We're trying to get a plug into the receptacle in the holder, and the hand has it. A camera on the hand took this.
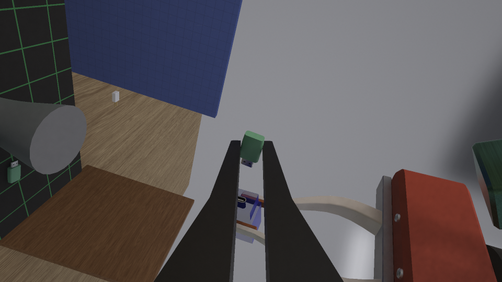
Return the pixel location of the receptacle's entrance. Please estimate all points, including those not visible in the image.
[238, 198]
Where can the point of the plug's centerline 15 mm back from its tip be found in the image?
[251, 148]
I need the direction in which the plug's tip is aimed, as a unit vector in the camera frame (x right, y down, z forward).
[-0.20, 0.72, 0.66]
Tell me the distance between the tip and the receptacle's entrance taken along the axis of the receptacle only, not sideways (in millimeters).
12.5 mm
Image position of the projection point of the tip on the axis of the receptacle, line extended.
[237, 186]
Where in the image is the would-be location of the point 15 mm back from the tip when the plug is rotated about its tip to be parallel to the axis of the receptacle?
[246, 147]
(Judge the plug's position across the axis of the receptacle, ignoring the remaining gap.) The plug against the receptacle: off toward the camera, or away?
away
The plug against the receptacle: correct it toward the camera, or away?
toward the camera
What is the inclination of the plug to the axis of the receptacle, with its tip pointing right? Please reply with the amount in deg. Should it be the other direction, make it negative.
-12
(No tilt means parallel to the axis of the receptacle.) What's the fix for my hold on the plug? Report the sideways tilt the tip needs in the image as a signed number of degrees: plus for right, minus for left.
12°
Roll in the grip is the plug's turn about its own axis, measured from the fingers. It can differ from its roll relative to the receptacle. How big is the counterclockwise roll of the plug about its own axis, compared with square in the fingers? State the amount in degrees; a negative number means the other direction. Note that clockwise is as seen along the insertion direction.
-18
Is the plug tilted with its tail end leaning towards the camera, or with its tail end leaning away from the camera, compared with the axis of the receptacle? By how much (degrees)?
towards, 3°
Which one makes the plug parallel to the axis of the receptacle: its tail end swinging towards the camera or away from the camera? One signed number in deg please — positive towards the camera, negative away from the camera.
-3
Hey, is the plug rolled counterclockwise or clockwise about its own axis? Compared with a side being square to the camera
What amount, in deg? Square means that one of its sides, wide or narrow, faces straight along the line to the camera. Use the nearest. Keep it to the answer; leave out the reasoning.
clockwise, 8°
